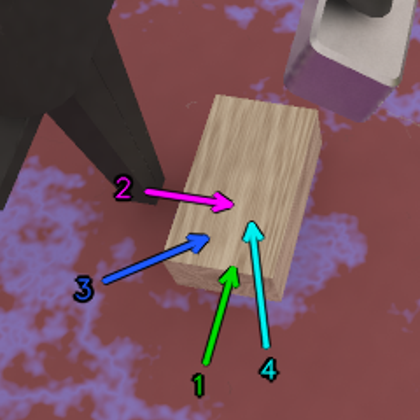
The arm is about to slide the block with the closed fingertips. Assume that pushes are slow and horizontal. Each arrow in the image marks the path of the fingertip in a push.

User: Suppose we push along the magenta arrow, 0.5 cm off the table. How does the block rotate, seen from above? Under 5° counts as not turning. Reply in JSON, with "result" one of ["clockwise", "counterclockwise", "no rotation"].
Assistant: {"result": "no rotation"}
